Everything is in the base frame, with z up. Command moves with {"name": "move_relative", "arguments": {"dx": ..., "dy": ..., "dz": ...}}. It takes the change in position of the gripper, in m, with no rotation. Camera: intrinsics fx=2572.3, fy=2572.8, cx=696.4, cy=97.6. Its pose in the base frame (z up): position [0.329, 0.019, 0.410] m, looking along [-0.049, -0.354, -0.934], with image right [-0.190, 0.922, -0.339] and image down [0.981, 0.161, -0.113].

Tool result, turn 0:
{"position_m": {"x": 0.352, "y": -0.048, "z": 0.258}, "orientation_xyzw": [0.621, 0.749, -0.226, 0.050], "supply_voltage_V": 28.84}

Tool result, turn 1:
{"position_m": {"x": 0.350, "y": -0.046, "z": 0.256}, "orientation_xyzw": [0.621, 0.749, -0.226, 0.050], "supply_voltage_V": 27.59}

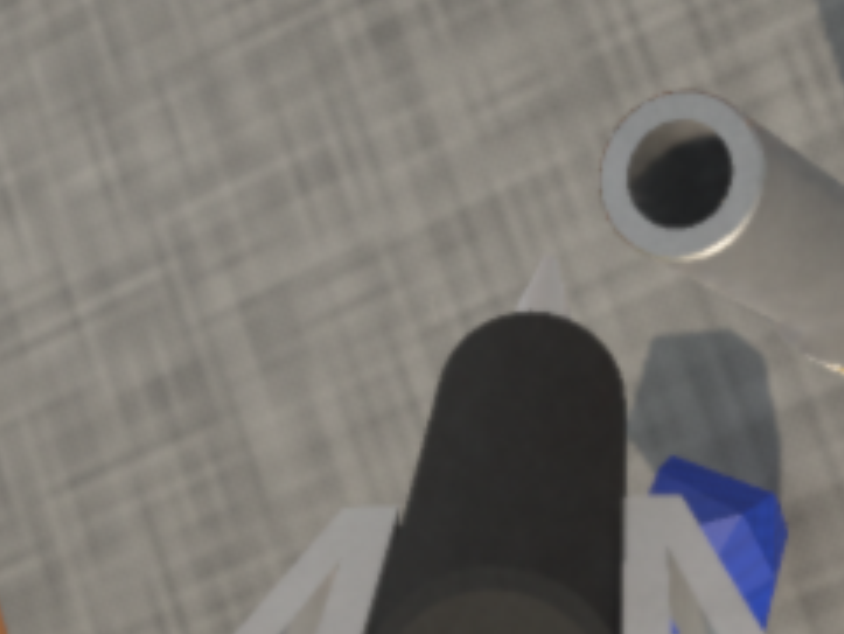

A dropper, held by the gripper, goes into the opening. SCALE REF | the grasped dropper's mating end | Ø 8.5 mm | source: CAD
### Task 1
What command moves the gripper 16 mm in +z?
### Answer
{"name": "move_relative", "arguments": {"dx": 0.000, "dy": 0.000, "dz": 0.016}}
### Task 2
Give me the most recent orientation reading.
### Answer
[0.621, 0.749, -0.226, 0.050]
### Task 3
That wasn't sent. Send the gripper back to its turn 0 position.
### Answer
{"name": "move_relative", "arguments": {"dx": 0.002, "dy": -0.002, "dz": 0.002}}
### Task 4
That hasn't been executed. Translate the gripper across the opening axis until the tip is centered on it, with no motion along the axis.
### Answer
{"name": "move_relative", "arguments": {"dx": -0.011, "dy": 0.009, "dz": -0.001}}
